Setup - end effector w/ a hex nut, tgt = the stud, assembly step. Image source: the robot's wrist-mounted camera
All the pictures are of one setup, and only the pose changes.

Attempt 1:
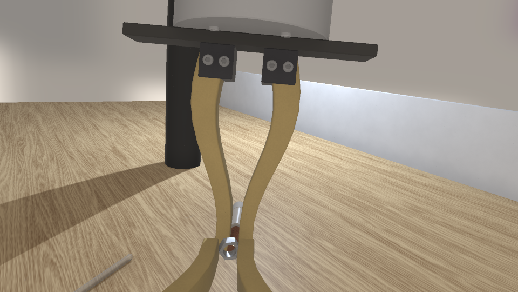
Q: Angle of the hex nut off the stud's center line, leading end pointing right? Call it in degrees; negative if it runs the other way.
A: -10.9
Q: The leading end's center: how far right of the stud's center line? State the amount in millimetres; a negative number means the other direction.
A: -2.3
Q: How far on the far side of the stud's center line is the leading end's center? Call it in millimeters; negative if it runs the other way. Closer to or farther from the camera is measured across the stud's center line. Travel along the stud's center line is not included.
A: -3.6
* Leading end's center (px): (229, 245)

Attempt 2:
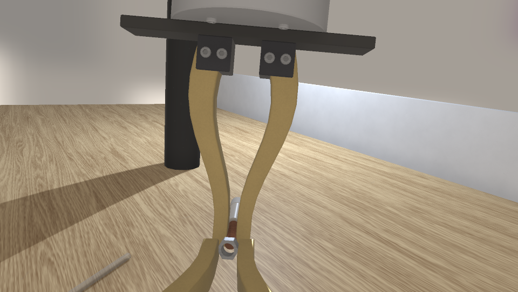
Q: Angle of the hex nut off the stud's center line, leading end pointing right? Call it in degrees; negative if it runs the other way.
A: 9.6
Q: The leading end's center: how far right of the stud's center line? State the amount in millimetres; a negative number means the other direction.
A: 0.0
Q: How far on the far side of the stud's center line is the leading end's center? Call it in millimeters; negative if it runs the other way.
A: 0.3
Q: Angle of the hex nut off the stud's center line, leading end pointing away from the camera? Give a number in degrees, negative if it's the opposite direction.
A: 8.2
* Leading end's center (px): (230, 246)

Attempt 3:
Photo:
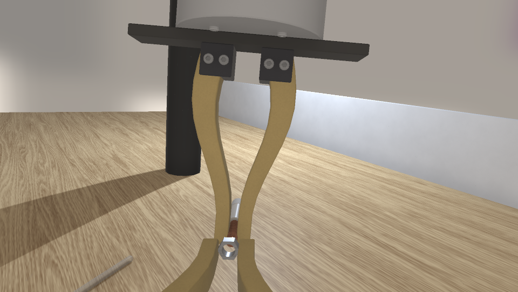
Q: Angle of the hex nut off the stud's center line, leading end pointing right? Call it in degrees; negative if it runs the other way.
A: 3.0
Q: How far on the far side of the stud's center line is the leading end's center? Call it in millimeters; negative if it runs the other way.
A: -2.4
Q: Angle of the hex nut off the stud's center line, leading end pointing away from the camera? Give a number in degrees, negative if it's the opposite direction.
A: 2.1
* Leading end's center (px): (229, 246)
